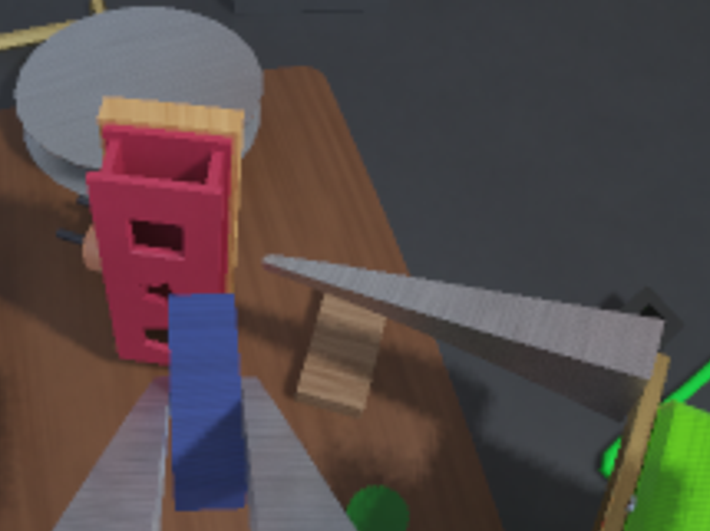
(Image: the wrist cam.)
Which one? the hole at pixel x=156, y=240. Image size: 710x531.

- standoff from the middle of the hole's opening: 41 mm
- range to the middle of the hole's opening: 22.6 cm
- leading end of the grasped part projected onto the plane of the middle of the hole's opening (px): (228, 169)
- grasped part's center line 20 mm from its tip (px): (205, 394)
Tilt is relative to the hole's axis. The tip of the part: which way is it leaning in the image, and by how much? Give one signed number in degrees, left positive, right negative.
12°
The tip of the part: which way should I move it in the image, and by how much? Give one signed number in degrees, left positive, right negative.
-12°
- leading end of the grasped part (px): (201, 311)
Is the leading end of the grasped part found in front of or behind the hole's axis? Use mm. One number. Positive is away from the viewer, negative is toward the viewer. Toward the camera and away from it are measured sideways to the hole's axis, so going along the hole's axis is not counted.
-36
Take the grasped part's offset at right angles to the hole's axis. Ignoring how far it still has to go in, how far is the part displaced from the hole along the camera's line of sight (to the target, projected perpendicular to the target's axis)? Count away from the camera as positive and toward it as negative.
-36 mm
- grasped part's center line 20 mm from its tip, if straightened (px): (185, 393)
